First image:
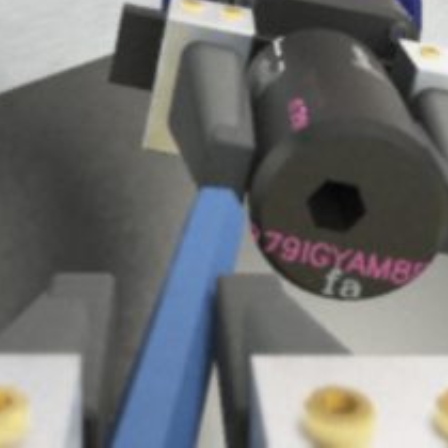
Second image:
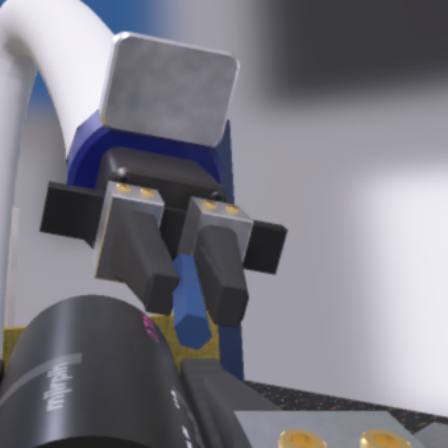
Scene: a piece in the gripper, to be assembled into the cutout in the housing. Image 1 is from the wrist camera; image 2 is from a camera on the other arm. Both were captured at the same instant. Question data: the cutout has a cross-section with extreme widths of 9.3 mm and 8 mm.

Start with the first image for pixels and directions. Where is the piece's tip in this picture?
(217, 212)

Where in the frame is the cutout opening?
(336, 206)

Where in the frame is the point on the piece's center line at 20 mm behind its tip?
(194, 291)

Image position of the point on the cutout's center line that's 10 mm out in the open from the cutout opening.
(346, 242)

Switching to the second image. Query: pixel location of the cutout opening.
(105, 366)

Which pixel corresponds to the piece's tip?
(193, 331)

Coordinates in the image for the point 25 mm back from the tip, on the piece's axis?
(188, 293)

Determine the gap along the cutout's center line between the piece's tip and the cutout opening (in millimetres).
12.6 mm

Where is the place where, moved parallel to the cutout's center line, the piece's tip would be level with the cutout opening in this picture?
(205, 357)

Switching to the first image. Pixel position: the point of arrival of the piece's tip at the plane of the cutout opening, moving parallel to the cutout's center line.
(216, 170)

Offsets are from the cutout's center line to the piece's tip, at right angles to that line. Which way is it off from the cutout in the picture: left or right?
Left

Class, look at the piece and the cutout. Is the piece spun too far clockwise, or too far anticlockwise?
anticlockwise

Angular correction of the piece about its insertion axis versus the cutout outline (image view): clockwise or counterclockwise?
clockwise

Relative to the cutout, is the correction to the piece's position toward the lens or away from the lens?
Away from the lens

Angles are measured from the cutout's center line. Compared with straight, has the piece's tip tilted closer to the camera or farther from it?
Farther from the camera.

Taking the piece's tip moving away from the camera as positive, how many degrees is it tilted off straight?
4°

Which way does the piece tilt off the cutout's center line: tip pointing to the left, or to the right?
Right

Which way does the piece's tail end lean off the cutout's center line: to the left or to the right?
Left

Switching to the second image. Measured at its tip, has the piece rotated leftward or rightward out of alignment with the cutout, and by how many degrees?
Leftward, 8°

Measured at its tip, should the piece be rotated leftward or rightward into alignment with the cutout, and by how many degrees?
Rightward, 8°

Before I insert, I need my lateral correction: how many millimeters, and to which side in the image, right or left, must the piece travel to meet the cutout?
18.4 mm, left

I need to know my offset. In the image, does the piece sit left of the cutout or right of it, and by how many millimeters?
Right of it, 18.4 mm
